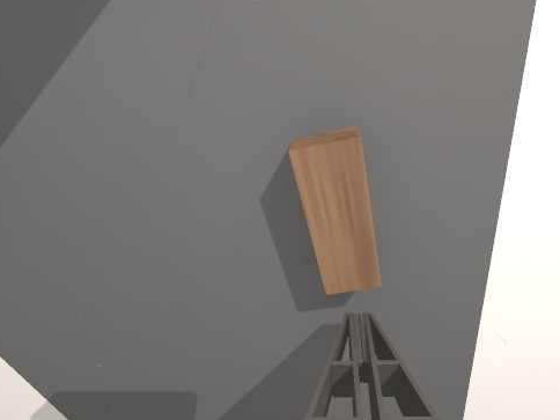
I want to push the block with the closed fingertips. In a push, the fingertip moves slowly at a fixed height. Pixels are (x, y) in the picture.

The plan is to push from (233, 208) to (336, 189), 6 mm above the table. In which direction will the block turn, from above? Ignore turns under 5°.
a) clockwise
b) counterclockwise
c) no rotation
a
